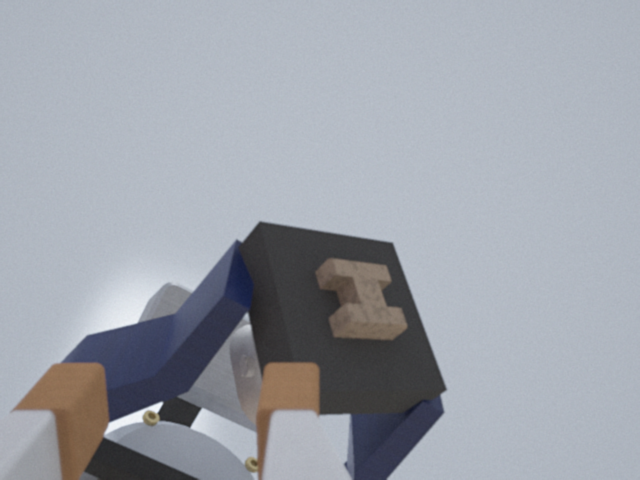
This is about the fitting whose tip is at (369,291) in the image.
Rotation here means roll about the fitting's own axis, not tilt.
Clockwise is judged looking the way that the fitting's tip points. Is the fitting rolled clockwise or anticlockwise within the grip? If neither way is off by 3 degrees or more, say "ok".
clockwise
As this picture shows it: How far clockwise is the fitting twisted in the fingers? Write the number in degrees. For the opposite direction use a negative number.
-27
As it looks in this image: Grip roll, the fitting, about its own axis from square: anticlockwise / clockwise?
anticlockwise
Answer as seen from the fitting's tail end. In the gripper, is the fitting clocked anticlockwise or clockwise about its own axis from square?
clockwise
